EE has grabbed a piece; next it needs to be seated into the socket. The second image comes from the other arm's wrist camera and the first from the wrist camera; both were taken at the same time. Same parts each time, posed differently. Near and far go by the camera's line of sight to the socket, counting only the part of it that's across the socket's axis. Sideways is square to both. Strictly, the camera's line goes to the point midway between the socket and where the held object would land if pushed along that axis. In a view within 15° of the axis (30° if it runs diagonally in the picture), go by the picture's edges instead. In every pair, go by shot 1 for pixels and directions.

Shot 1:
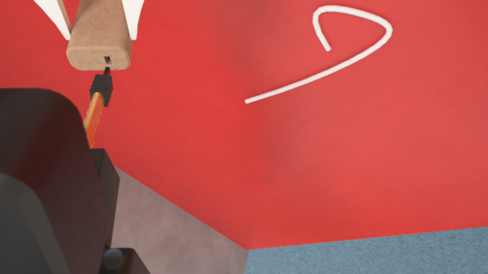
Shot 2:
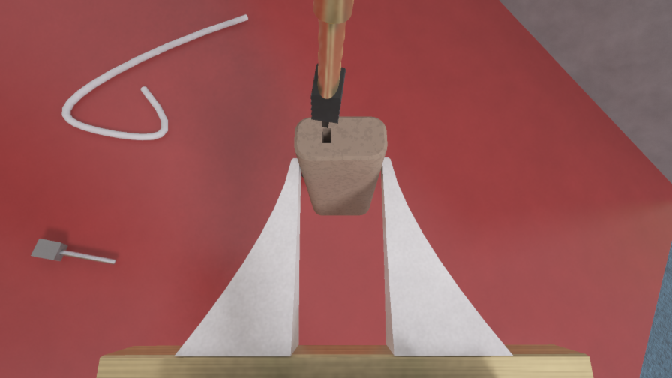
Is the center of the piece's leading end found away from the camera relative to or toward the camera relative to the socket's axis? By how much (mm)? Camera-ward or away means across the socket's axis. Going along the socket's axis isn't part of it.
2.0 mm away
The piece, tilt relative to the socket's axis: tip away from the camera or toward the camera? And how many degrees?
3° away
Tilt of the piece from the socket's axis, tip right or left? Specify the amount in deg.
6° right
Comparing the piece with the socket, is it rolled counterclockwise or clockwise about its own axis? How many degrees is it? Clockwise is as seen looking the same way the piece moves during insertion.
8° clockwise
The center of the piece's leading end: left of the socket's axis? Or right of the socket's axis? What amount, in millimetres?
0.8 mm right
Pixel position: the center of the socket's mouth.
(107, 60)
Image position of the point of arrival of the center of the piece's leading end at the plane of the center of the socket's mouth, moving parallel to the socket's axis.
(109, 64)

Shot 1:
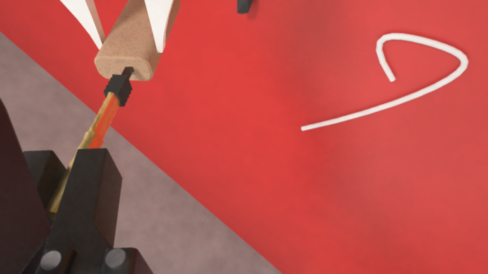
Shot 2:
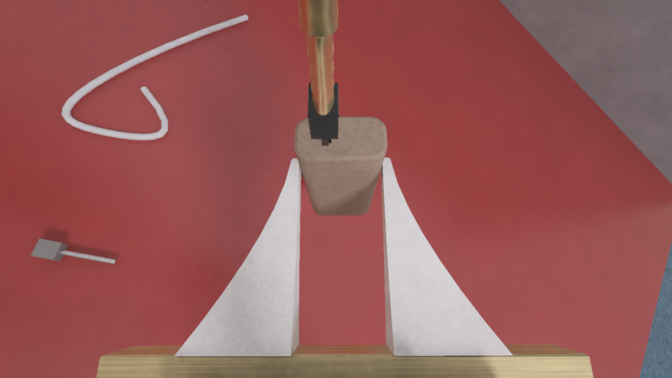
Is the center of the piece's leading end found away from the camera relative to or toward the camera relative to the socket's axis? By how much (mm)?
2.2 mm toward
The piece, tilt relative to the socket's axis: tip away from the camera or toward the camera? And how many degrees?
1° toward
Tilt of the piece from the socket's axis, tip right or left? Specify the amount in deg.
1° right
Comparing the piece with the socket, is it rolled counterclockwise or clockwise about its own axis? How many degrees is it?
0°
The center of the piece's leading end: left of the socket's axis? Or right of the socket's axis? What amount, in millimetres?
1.2 mm left
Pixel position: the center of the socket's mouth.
(131, 70)
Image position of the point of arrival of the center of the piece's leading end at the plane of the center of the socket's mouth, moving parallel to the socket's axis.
(130, 66)

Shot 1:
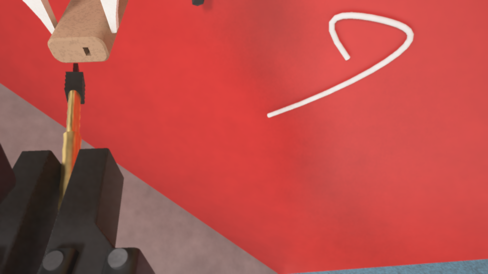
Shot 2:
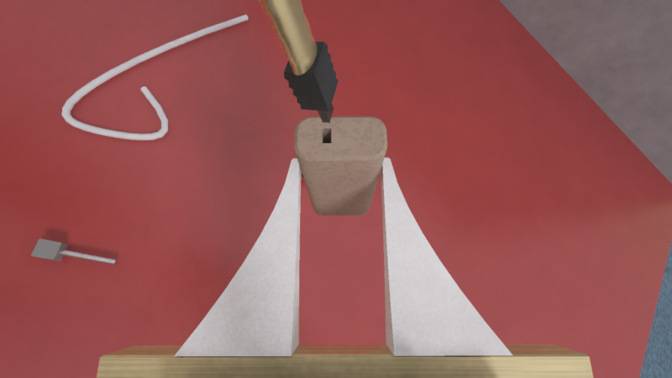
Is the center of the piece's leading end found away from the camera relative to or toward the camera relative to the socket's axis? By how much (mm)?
0.6 mm toward
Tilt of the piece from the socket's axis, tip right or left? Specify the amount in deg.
12° left
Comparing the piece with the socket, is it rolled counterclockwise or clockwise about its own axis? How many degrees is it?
14° clockwise
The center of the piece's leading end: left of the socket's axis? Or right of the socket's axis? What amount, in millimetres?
1.5 mm left
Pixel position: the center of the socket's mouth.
(87, 51)
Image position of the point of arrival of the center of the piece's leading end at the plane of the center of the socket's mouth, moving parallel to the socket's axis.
(83, 49)

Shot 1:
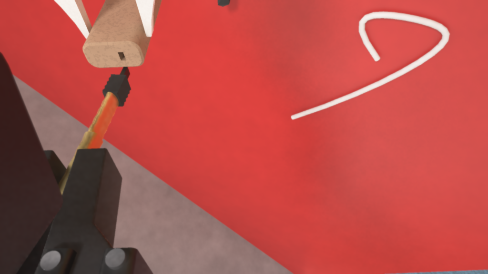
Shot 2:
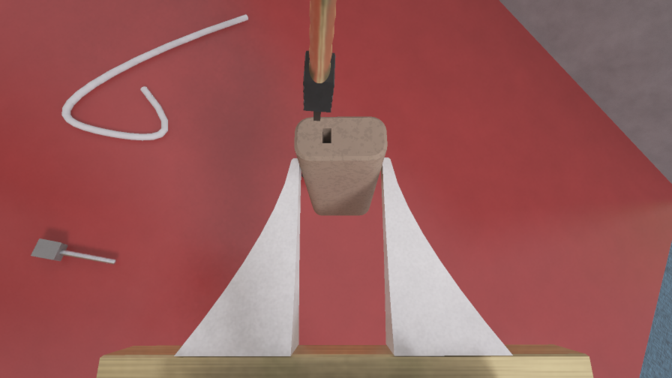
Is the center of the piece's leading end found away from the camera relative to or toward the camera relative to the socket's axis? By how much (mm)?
1.5 mm away
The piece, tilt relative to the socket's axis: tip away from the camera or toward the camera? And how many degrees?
3° toward
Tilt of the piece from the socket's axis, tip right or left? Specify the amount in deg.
5° right
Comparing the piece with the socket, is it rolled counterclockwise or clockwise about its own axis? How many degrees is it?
2° clockwise
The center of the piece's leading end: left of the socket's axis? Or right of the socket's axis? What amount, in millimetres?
3.5 mm right
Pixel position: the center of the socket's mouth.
(122, 56)
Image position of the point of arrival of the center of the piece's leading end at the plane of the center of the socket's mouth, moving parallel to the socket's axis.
(129, 62)

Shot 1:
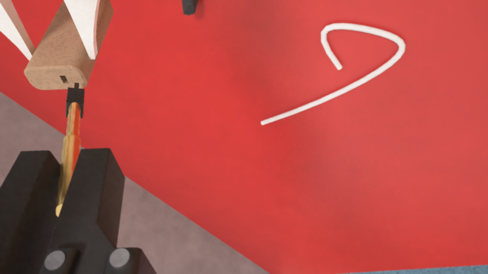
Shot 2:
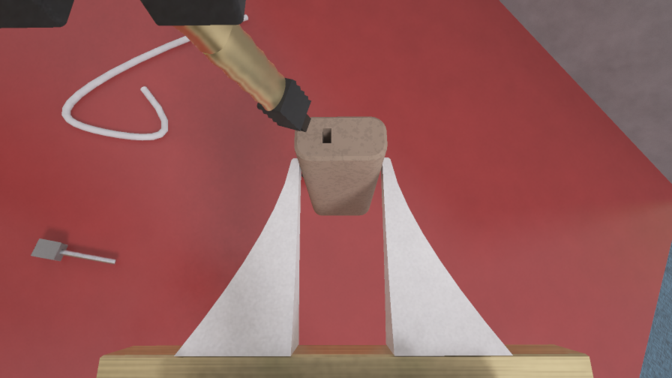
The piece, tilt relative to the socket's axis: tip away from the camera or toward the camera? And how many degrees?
15° away
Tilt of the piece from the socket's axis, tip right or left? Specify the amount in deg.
8° left
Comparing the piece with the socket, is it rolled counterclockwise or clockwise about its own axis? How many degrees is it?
22° clockwise
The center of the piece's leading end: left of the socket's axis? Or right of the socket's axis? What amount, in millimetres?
5.3 mm right
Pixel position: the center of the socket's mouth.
(64, 79)
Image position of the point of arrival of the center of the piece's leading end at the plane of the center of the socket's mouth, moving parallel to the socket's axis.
(78, 82)

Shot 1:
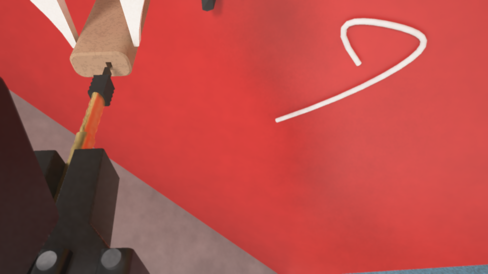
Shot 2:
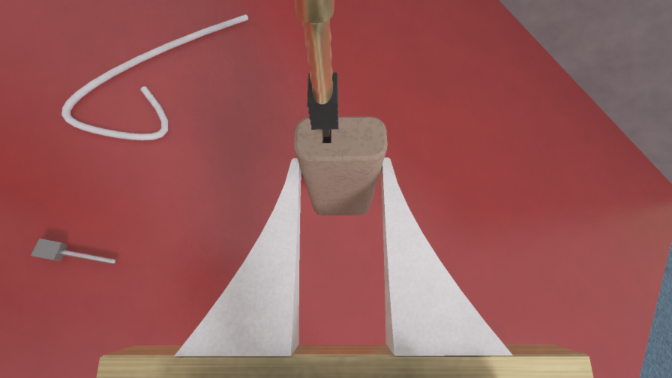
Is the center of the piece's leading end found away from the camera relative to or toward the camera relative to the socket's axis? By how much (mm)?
0.0 mm
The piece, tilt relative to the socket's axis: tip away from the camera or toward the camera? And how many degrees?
0°
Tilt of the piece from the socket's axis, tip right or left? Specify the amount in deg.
0°
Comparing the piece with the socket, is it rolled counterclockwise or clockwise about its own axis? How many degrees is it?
0°
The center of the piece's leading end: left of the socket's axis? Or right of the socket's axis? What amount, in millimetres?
0.0 mm
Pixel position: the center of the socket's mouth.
(109, 66)
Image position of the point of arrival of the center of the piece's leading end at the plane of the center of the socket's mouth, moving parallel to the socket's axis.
(109, 66)
